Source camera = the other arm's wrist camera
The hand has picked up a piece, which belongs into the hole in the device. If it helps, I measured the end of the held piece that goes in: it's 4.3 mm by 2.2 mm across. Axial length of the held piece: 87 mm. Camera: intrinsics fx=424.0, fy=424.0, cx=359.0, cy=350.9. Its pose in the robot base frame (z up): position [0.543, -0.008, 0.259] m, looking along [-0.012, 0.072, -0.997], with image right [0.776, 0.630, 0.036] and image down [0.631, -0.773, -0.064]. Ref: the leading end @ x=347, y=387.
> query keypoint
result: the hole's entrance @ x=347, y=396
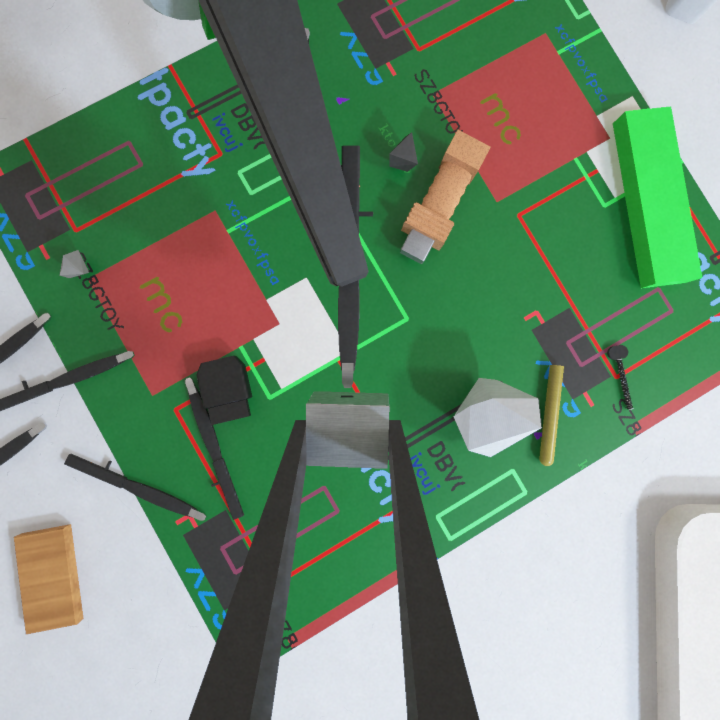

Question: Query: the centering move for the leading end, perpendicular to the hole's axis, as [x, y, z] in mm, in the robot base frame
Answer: [-0.3, 0.1, -1.2]
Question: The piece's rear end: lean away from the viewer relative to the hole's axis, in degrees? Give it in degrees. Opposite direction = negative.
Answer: 2
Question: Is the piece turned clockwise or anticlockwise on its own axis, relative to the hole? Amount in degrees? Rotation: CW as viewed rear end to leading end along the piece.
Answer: Hard to tell from this view: probably between 10 deg clockwise and 33 deg anticlockwise. I'd look again from closer, or from another side.
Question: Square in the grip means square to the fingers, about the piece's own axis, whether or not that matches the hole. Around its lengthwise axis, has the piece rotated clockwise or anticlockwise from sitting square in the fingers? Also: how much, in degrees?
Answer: Can't tell exactly from this view: probably between 40 deg clockwise and 2 deg anticlockwise. A closer look or another angle would help.
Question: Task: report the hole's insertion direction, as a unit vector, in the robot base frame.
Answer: [0.61, -0.76, -0.23]
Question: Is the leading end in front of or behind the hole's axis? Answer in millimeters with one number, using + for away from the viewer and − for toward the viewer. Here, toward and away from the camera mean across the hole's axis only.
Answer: -1.2
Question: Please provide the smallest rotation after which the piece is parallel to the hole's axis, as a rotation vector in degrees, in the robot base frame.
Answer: [1, 1, 0]
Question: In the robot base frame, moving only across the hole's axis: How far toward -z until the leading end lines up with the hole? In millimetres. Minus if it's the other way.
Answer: 1.2
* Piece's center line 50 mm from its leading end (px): x=349, y=254
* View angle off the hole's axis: 75 deg
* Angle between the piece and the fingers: 22 deg
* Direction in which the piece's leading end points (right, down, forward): [-0.02, 0.99, 0.14]
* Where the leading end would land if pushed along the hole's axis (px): x=347, y=397
